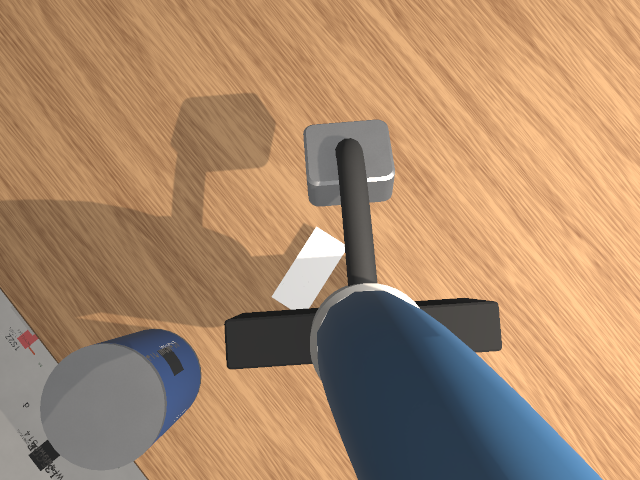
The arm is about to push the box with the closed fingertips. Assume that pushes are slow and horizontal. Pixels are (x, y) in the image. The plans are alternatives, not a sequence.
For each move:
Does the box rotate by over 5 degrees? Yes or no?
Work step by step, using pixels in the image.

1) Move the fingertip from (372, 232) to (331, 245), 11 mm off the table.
Center of mass: (310, 271)
Looking along the push, its line passes 14 mm right of the center of mass.
Pushing on the right turns it counterclockwise.
Answer: Yes

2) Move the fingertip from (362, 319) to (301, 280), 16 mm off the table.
Center of mass: (310, 271)
Looking along the push, its line passes 9 mm left of the center of mass.
Pushing on the left turns it clockwise.
Answer: Yes

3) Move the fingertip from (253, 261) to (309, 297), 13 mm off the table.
Center of mass: (310, 271)
Looking along the push, its line passes 17 mm right of the center of mass.
Pushing on the right turns it counterclockwise.
Answer: Yes

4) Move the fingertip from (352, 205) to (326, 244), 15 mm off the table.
Center of mass: (310, 271)
The line of the push goes through the center of mass.
That leaves almost no lever to turn it.
Answer: No

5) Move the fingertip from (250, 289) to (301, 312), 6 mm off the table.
Center of mass: (310, 271)
Looking along the push, its line passes 32 mm right of the center of mass.
Pushing on the right turns it counterclockwise.
Answer: Yes

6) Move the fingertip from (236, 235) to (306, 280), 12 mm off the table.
Center of mass: (310, 271)
Looking along the push, its line passes 7 mm right of the center of mass.
Pushing on the right turns it counterclockwise.
Answer: Yes

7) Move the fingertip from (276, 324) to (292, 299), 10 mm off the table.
Center of mass: (310, 271)
The line of the push goes through the center of mass.
That leaves almost no lever to turn it.
Answer: No

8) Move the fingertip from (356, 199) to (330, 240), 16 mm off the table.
Center of mass: (310, 271)
The line of the push goes through the center of mass.
That leaves almost no lever to turn it.
Answer: No
